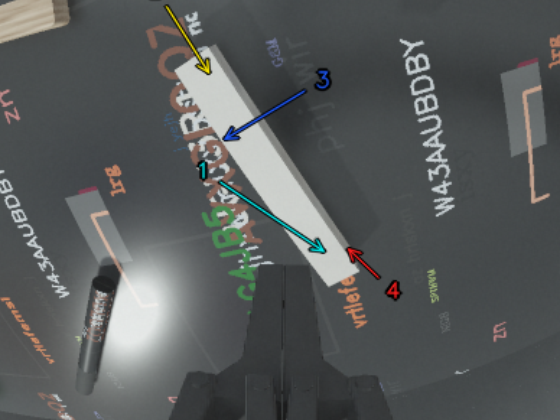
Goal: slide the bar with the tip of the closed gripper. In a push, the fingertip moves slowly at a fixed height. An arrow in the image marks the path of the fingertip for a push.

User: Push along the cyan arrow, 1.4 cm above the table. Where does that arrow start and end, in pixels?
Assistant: From (220, 182) to (323, 251)

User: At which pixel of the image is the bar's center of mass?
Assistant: (274, 175)

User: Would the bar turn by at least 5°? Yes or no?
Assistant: Yes
